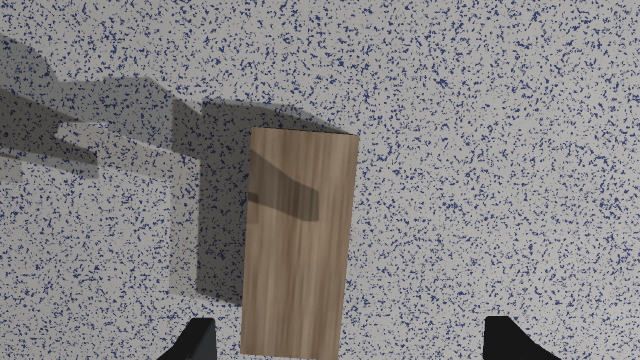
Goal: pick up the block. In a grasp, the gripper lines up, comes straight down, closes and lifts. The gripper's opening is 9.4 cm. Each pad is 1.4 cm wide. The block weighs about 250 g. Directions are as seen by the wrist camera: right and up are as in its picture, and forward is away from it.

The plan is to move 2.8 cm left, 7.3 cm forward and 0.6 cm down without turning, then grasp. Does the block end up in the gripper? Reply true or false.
false
